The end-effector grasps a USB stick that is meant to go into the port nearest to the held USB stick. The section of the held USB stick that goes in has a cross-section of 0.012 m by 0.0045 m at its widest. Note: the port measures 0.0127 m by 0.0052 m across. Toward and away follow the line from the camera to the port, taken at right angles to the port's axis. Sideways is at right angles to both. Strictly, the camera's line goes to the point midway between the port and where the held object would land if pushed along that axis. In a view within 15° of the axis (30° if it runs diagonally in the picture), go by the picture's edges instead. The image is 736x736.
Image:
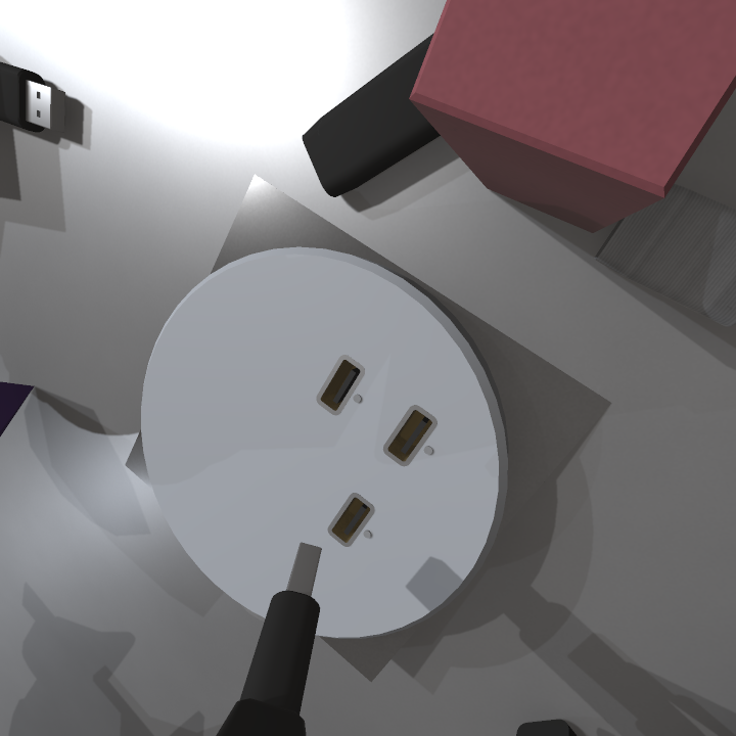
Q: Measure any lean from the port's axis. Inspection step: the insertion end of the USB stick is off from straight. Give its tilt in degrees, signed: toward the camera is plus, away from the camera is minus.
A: 7°
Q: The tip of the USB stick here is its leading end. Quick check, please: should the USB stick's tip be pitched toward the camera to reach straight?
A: No
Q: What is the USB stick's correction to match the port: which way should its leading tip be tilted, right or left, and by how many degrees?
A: Right, 21 degrees
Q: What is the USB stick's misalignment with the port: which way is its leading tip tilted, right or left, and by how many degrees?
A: Left, 21 degrees
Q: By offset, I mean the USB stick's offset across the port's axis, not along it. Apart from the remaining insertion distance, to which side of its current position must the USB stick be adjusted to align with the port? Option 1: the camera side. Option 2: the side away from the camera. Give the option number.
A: 2
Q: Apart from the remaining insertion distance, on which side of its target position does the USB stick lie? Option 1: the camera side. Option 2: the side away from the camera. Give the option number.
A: 1
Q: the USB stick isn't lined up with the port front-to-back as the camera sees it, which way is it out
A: forward, toward the camera
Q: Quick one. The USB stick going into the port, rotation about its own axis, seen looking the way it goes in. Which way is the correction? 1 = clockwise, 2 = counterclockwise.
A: 1
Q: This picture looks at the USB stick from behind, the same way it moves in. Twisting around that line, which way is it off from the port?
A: Counterclockwise.
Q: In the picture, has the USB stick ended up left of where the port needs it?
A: Yes
